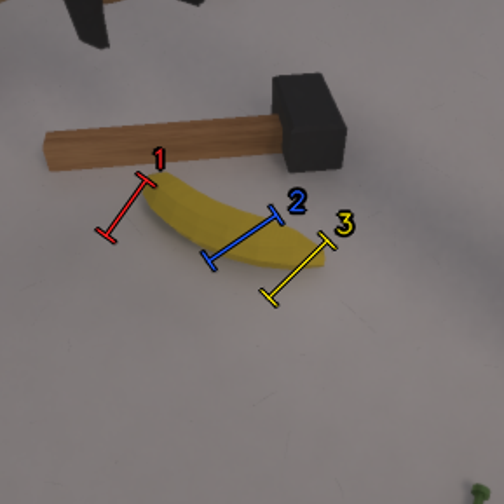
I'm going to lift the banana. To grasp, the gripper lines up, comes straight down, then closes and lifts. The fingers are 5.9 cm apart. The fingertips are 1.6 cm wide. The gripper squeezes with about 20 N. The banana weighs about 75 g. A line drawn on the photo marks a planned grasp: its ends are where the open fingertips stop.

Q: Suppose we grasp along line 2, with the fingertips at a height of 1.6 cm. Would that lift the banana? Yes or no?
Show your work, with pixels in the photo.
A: Open fingertips: (208, 261) and (276, 215)
Way in: clear.
The fingers overlap it by 1.3 cm from their tips.
They meet a corner or a slope.
That's too steep for friction to hold.
Answer: No
